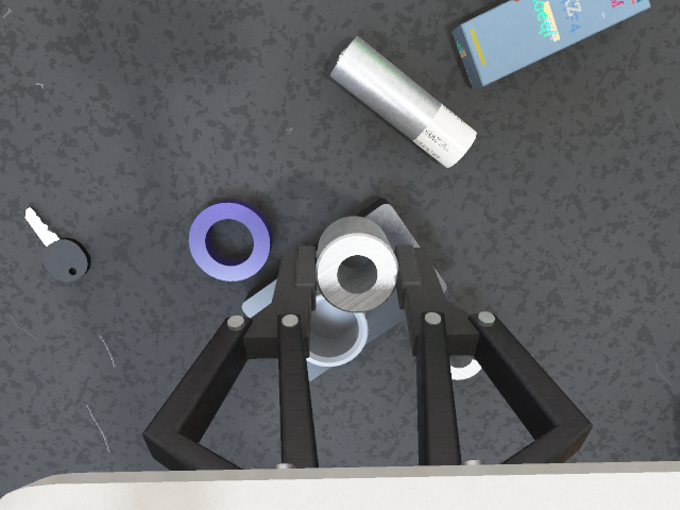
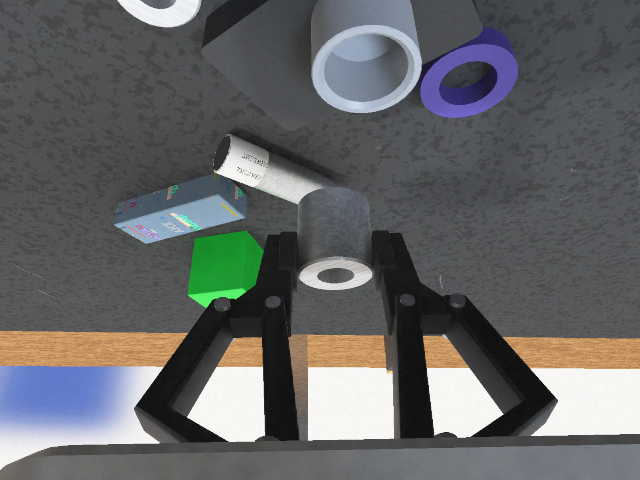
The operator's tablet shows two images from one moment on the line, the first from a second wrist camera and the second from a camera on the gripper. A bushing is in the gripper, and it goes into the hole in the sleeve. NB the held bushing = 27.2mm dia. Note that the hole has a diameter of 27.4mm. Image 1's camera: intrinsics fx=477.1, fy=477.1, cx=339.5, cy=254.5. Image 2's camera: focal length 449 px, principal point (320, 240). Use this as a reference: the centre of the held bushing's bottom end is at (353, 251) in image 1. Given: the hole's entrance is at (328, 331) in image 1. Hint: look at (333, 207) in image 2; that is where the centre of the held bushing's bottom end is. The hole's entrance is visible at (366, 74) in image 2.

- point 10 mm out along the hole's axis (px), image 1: (328, 341)
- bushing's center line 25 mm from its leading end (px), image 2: (335, 266)
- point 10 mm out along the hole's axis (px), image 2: (368, 97)
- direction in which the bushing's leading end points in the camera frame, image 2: [-0.02, -0.88, 0.48]
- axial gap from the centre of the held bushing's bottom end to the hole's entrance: 23.4 mm
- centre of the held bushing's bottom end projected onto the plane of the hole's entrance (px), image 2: (331, 159)
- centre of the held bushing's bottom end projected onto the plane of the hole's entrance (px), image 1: (351, 237)
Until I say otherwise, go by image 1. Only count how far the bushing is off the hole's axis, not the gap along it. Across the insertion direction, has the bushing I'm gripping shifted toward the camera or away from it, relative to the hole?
It has shifted toward the camera.
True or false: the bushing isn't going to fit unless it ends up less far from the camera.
False
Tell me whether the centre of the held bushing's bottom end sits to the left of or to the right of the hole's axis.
right
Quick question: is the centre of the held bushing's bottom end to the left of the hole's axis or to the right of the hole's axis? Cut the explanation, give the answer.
right
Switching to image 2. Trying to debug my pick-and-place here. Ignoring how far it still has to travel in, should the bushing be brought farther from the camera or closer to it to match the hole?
Closer
